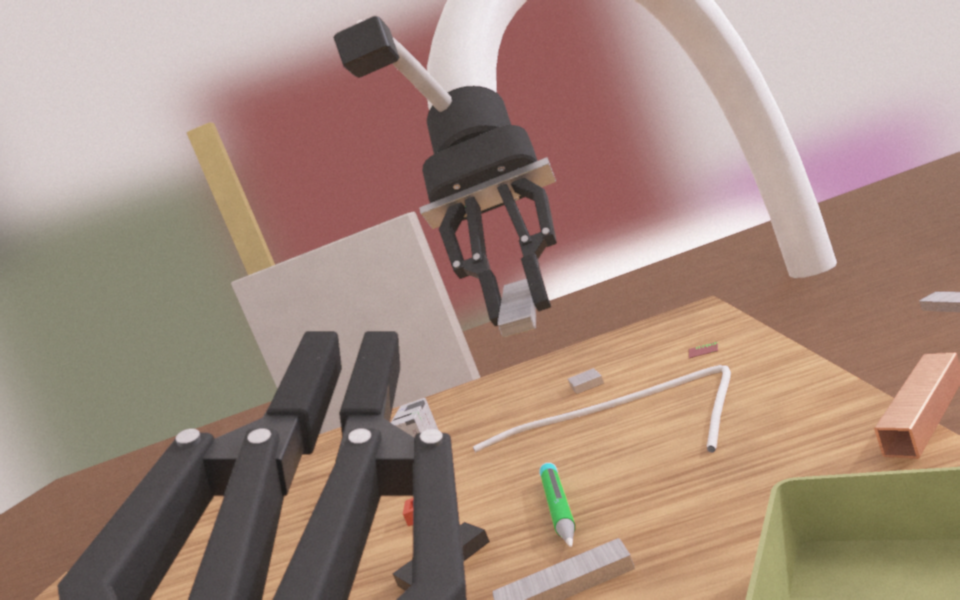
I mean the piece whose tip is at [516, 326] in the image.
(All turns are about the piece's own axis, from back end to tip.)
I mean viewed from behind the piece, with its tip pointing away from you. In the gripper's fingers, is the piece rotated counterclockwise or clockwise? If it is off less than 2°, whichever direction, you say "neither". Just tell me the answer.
Counterclockwise
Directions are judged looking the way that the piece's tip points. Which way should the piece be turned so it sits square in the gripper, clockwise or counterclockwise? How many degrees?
Clockwise, 3°
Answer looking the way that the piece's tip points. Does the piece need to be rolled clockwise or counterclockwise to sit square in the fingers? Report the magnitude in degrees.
Clockwise, 3°
